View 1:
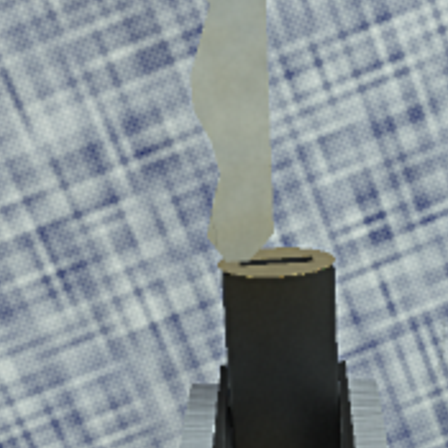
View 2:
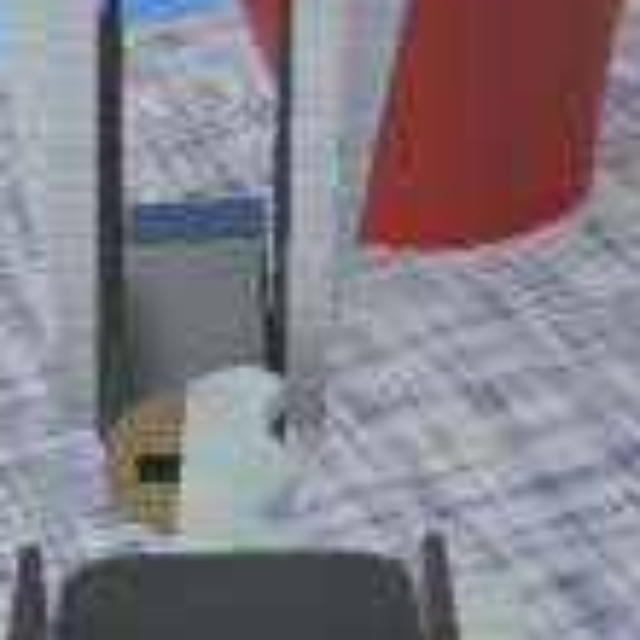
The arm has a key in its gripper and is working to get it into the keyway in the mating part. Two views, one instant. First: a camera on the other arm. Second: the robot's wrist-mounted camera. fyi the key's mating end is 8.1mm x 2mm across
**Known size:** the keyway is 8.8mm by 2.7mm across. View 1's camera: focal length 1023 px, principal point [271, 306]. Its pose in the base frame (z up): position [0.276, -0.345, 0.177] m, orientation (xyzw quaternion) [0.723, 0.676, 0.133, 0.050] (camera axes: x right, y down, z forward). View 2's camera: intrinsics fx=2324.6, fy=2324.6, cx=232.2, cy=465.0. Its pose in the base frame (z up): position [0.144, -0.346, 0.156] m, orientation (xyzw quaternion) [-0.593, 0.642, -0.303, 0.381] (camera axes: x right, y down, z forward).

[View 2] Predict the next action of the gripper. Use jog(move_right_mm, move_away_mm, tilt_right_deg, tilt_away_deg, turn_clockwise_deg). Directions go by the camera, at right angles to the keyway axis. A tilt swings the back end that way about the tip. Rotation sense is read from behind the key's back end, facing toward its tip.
jog(-4.1, 9.5, 1, 7, -2)
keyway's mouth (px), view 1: [276, 261]
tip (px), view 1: [237, 258]
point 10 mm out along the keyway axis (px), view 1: [272, 178]
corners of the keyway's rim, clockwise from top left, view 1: [239, 261], [311, 256], [313, 262], [239, 266]
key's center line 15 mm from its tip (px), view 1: [230, 123]
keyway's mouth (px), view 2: [190, 466]
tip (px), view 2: [242, 380]
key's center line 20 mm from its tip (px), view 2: [240, 485]
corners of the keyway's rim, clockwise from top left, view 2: [134, 455], [244, 448], [246, 478], [137, 484]
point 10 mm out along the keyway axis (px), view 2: [188, 533]
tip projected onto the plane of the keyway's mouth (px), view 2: [242, 362]
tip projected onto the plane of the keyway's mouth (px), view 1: [239, 284]
